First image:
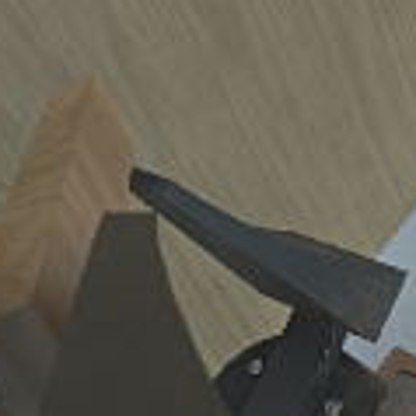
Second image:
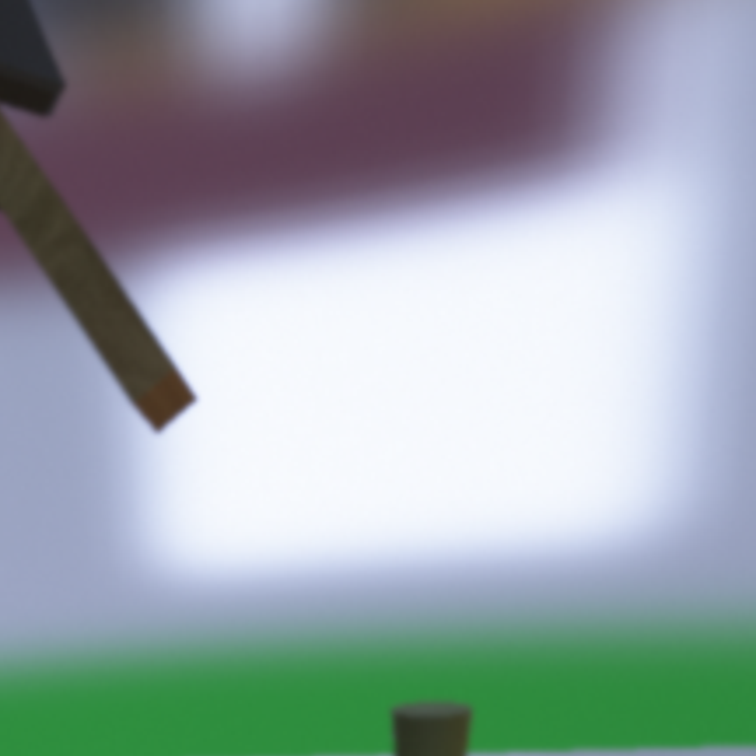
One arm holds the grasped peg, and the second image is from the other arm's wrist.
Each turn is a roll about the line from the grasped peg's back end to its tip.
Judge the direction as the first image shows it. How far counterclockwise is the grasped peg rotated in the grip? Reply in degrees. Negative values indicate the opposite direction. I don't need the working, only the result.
28
